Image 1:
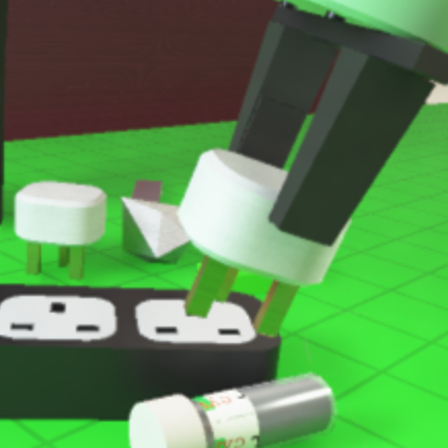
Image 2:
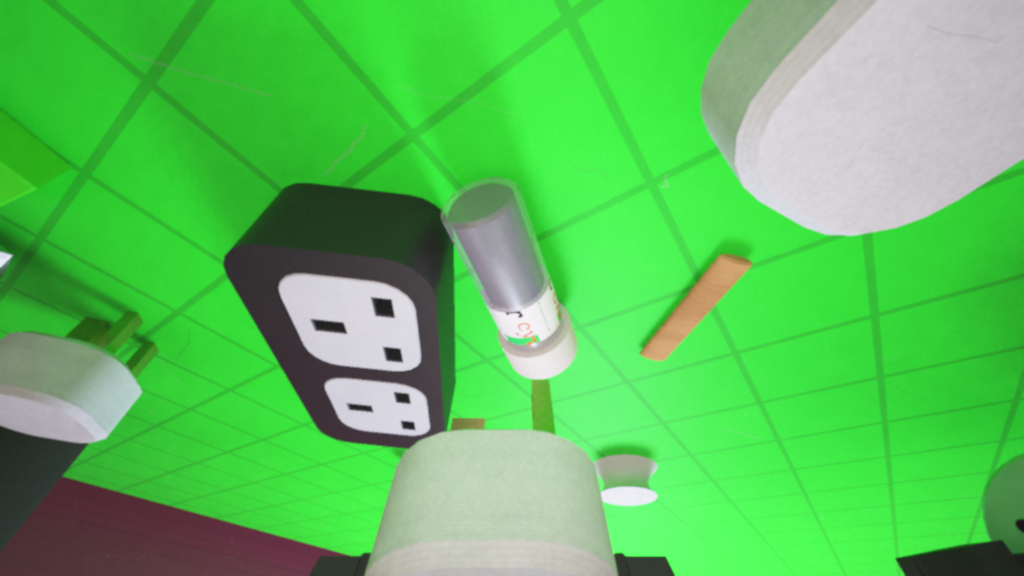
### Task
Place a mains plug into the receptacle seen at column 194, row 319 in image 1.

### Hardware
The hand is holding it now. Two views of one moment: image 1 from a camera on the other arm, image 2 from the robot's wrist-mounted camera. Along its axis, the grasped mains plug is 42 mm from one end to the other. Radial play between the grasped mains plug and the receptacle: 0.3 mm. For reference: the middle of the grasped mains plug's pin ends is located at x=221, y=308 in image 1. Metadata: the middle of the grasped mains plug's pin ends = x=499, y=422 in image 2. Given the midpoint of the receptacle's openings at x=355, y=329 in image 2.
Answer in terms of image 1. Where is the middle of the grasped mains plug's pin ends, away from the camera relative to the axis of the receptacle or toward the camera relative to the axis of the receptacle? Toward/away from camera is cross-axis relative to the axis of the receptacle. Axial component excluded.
toward
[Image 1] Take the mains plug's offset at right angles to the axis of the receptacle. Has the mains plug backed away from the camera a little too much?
No
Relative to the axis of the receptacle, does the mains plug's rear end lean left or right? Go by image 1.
right
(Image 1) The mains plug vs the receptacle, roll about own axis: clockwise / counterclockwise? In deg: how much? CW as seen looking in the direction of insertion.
counterclockwise, 6°
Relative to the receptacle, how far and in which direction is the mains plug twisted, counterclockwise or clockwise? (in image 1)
It's twisted 6° counterclockwise.
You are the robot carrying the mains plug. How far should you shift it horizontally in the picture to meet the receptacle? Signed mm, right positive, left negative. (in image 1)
-8.2 mm
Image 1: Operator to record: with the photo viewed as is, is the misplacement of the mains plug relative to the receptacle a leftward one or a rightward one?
Rightward
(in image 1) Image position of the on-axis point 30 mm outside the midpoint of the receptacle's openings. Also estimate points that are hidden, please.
x=201, y=240
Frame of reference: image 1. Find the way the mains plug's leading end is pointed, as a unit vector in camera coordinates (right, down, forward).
[-0.37, 0.88, 0.30]
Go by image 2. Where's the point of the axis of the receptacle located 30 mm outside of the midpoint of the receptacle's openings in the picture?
x=311, y=430
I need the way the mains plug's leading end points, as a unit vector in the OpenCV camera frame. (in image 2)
[0.00, -0.48, 0.88]
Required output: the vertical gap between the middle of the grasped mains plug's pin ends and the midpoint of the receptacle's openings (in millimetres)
23.5 mm
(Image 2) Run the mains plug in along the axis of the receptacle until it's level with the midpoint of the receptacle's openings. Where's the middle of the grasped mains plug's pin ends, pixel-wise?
x=506, y=344
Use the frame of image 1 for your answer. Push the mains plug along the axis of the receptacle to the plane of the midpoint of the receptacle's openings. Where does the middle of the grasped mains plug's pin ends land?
x=213, y=379
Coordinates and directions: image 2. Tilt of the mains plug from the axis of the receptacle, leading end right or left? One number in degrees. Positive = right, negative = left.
1
